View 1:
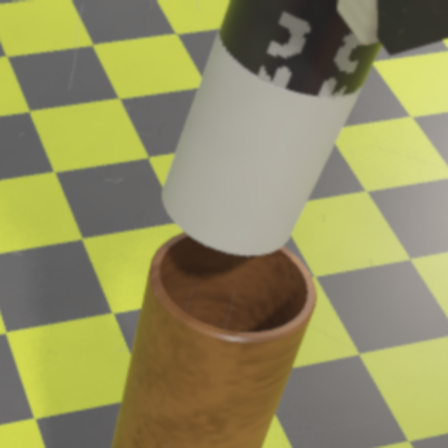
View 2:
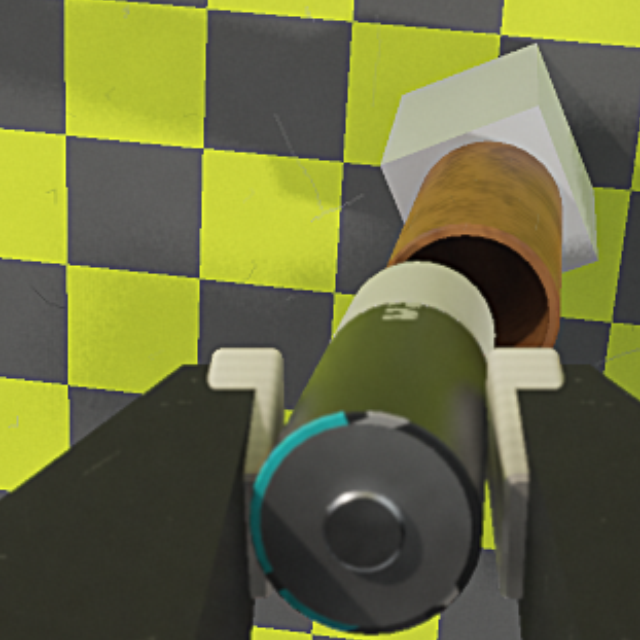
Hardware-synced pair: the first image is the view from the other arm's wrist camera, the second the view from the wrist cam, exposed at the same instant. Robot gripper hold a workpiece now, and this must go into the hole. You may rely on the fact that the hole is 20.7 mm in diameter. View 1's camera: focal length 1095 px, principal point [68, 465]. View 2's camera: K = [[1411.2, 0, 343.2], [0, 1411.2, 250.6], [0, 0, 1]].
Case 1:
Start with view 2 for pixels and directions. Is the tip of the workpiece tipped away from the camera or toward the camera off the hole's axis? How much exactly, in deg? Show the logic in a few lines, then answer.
Tip at [419, 334]
50 mm back along its center line: [382, 465]
If it were straight, that would be at [361, 525]
The difference has a component of 61.4 px toward the camera
At about 10.2 px/mm, that's 61.4 / 10.2 = 6.0 mm
Its rear end leans asin(6.0 / 50) = 7° that way, so its tip points away from the camera
=> 7° away

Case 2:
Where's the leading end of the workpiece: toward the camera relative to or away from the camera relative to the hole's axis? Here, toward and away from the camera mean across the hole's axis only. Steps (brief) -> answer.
View 2: tip at [419, 334], hole at [467, 313]
View 1: tip at [226, 211], hole at [233, 279]
Let g be the gap along the axis, d the offset away from view 2's camera, and s the offset to the right in view 2
s ≈ -5.1 mm
In view 2 it looks 3.8 mm out along the axis: 0.33 g + 0.94 d + 0.04 s = 3.8
In view 1 it looks 8.4 mm out along the axis: 0.77 g - 0.26 d - 0.58 s = 8.4
Solving: g = 7.6 mm, d = 1.6 mm
=> away

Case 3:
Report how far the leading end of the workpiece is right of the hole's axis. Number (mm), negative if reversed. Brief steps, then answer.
Tip at [419, 334], hole at [467, 313]
Gap along the axis ≈ 7.6 mm
Pushed straight in, it lands at [425, 314]
Its miss has a component of 40.0 px left
Scale that way ≈ 7.89 px/mm
Offset = 40.0 / 7.89 = 5.1 mm
=> -5.1
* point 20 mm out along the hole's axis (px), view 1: [269, 156]
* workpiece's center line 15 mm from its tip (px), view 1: [266, 116]
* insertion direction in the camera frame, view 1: [-0.10, 0.62, 0.77]
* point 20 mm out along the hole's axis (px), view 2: [454, 370]
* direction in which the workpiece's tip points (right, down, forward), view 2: [0.12, -0.17, 0.98]
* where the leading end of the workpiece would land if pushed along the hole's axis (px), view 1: [214, 255]
